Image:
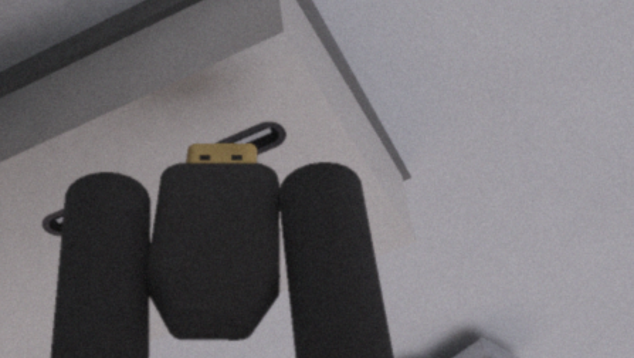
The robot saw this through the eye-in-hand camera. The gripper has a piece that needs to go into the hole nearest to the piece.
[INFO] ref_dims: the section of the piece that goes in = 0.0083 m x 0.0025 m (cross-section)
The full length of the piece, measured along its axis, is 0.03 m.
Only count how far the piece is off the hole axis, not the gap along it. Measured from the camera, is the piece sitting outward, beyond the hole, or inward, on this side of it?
Inward
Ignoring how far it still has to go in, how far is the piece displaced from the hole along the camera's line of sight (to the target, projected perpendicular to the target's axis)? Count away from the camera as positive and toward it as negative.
-8.4 mm
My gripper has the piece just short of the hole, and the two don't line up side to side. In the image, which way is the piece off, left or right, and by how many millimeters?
Left, 3.2 mm
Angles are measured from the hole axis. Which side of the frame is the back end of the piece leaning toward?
Left
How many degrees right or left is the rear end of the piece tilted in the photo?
4° left.
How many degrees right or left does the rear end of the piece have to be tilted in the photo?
4° right.
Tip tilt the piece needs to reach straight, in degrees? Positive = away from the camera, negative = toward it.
-11°
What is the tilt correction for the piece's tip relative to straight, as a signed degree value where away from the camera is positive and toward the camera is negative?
-11°
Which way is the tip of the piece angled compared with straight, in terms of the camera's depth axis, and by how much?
Away from the camera, 11°
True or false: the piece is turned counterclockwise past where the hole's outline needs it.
False
